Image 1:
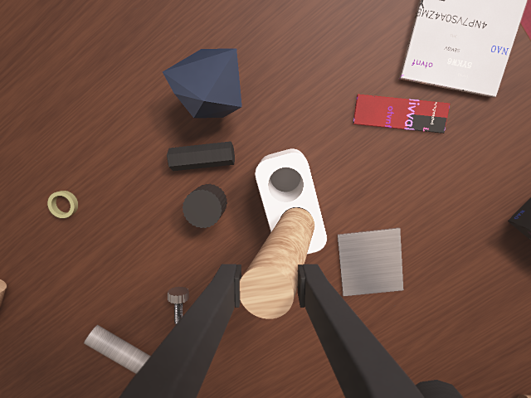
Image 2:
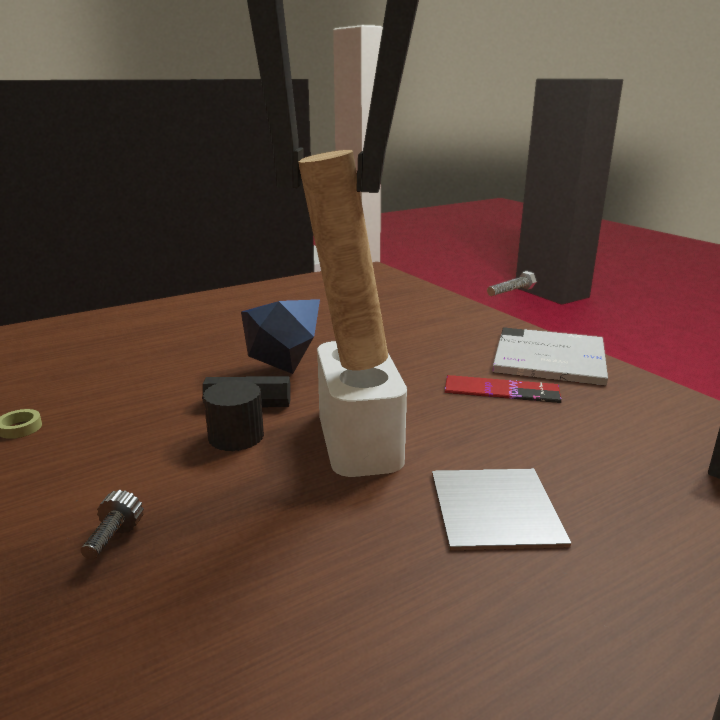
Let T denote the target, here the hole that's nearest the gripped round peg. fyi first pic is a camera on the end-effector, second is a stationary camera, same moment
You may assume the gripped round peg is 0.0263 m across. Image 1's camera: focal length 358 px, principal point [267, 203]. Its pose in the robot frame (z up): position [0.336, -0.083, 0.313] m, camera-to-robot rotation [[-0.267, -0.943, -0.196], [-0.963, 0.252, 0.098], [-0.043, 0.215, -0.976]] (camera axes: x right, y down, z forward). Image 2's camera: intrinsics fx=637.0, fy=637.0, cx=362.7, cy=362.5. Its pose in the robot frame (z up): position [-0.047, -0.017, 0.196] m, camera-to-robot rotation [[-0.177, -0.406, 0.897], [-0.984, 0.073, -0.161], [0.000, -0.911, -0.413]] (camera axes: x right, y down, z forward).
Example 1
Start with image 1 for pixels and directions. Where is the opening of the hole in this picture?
[296, 223]
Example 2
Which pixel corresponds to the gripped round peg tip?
[297, 224]
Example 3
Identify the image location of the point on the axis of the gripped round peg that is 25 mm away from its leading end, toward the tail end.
[292, 235]
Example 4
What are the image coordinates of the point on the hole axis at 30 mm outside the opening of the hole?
[297, 235]
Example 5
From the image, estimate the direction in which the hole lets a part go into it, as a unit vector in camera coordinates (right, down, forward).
[0.04, -0.22, 0.98]
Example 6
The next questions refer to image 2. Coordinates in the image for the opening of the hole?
[363, 376]
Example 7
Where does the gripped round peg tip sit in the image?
[364, 359]
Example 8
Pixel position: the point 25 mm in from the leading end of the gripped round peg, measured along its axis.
[356, 316]
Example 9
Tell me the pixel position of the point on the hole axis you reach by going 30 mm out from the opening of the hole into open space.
[363, 325]
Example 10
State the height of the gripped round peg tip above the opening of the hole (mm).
9.7
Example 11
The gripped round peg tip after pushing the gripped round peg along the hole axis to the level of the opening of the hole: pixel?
[364, 375]
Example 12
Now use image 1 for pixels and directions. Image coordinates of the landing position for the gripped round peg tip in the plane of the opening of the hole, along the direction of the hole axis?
[296, 221]
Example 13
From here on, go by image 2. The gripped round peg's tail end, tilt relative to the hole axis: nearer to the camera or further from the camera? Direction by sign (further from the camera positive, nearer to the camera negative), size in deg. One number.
-1
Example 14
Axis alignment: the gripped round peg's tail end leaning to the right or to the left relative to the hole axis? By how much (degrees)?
10 degrees left
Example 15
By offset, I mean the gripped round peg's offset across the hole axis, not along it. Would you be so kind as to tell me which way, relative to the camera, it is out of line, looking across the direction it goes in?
Away from the camera
